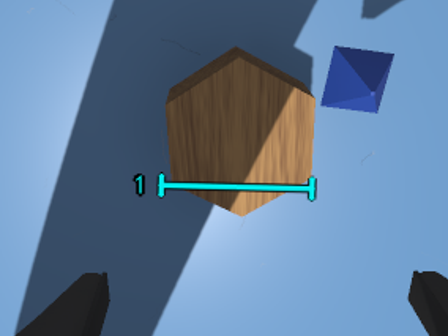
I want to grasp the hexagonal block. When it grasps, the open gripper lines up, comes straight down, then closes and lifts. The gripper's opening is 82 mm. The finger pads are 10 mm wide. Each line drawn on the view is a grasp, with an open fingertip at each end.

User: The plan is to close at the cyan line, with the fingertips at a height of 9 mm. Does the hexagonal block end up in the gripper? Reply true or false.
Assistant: false
